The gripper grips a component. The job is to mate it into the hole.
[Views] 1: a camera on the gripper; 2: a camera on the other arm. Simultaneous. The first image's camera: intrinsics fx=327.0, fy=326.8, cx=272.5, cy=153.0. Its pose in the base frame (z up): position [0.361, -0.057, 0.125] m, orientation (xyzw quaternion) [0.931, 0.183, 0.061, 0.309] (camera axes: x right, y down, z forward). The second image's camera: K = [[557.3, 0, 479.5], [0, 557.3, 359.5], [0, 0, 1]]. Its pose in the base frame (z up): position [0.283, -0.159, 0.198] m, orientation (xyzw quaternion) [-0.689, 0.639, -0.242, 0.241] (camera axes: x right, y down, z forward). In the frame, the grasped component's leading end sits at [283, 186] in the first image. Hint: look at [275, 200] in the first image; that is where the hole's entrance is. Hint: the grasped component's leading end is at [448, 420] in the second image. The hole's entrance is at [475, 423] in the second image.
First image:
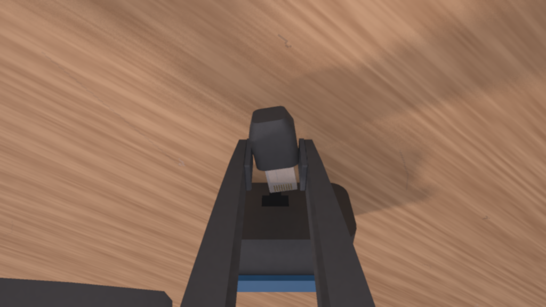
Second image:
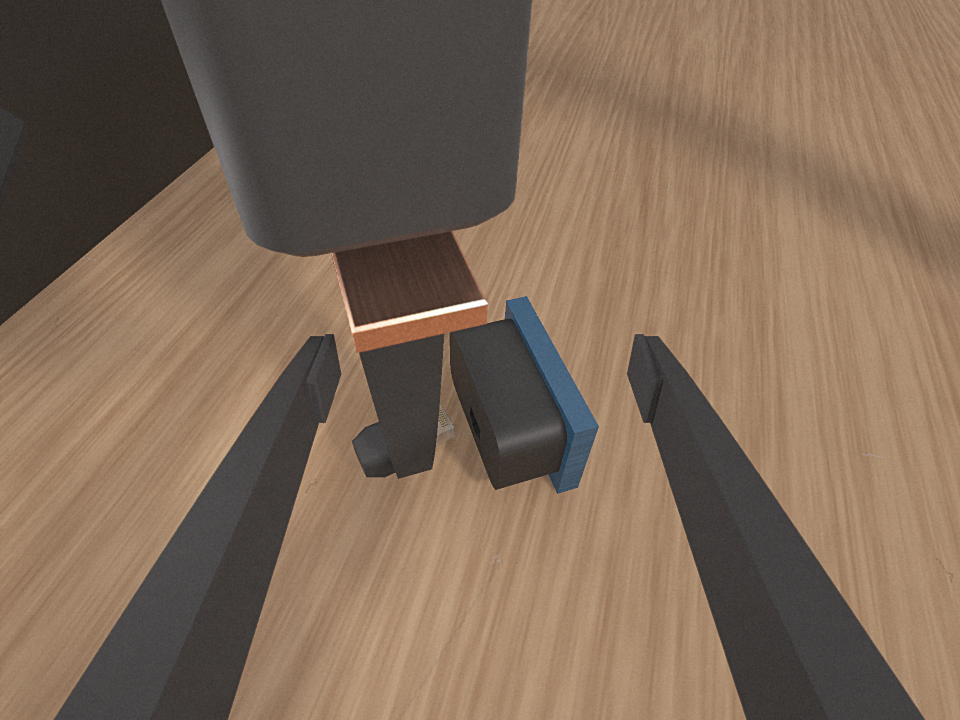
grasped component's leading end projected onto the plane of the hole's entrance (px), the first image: [283, 202]

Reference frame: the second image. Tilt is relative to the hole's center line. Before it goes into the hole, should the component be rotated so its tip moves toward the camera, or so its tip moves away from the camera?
It should be rotated so its tip moves toward the camera.

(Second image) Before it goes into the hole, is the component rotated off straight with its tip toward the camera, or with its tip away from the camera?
It's rotated with its tip away from the camera.
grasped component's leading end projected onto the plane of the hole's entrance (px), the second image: [472, 414]
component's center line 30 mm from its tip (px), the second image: [374, 452]
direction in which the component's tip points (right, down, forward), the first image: [0.17, 0.80, 0.58]
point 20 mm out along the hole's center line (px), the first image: [275, 166]
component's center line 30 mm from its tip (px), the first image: [271, 127]
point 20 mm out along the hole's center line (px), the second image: [424, 436]

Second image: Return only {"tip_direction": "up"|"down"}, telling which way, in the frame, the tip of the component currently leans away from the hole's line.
{"tip_direction": "up"}

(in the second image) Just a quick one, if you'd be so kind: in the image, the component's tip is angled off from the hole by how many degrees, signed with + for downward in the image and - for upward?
-8.7°

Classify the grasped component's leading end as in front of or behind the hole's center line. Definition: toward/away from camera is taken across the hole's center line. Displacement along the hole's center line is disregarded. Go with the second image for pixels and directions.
behind

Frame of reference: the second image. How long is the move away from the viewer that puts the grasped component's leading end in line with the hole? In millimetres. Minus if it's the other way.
-1

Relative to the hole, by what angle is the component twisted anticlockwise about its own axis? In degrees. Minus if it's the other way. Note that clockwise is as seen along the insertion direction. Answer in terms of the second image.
0.0

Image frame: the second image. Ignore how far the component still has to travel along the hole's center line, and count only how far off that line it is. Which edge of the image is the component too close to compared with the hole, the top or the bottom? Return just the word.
top
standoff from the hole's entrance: 10 mm
